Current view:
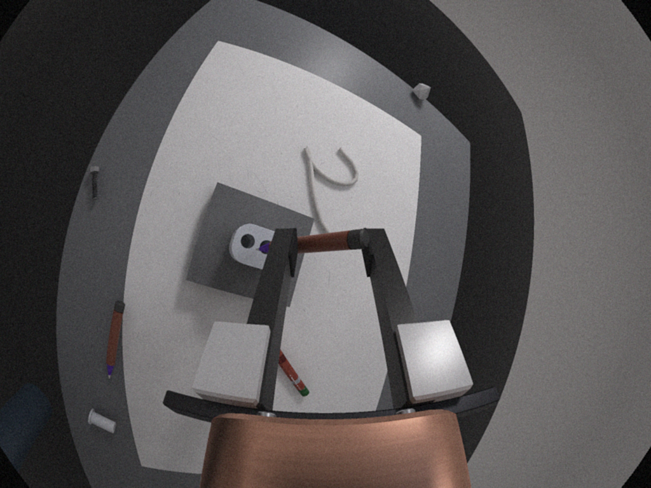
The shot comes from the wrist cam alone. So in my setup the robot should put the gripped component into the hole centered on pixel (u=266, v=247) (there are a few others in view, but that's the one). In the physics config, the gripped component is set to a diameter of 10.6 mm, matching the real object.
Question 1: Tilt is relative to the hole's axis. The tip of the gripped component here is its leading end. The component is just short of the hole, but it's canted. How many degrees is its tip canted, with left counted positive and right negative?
+28°

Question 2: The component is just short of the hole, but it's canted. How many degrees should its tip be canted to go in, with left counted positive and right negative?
-28°

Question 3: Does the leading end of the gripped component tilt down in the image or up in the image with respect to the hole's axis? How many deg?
Down, 4°
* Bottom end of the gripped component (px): (256, 249)
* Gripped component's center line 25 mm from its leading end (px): (279, 247)
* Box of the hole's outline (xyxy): [259, 240, 273, 254]
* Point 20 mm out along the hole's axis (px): (272, 247)
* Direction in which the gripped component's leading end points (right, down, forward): [-0.82, 0.08, 0.57]

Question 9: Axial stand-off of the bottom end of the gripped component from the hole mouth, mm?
Unclear from nearly end-on: about 3 to 24 mm. A look from the side would help.
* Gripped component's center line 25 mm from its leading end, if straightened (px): (263, 249)
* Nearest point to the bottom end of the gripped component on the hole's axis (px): (269, 247)
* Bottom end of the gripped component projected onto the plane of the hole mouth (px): (254, 249)
